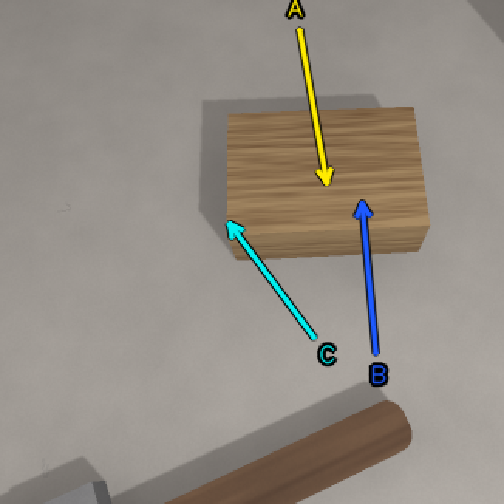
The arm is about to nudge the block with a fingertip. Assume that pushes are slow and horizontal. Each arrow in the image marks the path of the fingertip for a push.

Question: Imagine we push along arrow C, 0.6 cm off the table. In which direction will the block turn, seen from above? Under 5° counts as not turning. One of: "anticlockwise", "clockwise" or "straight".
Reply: clockwise

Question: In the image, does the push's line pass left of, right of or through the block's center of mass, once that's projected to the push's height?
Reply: Left of it

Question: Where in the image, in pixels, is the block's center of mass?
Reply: [324, 183]

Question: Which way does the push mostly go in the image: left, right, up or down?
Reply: up

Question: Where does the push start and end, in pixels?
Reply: From [314, 337] to [229, 223]
